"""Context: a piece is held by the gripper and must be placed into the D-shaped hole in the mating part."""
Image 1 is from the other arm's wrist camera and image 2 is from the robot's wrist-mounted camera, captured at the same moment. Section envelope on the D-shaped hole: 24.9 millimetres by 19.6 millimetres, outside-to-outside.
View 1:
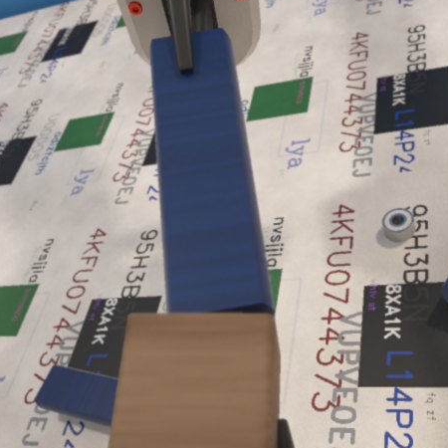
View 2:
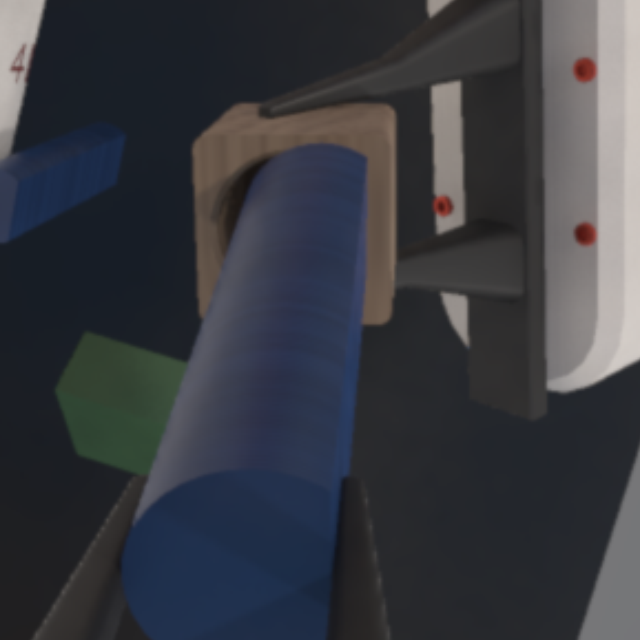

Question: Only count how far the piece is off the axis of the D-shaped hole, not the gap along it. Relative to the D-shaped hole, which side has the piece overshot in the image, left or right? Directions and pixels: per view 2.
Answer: Right
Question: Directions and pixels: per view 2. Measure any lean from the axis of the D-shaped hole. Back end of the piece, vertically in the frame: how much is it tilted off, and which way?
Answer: 10°, down
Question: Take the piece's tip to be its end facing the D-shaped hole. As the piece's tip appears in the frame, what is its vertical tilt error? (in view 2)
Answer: Tip tilted up
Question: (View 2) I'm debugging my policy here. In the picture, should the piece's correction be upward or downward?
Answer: Downward
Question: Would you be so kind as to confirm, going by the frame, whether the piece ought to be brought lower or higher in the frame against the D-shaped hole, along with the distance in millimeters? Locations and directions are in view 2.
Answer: Lower, 3.1 mm
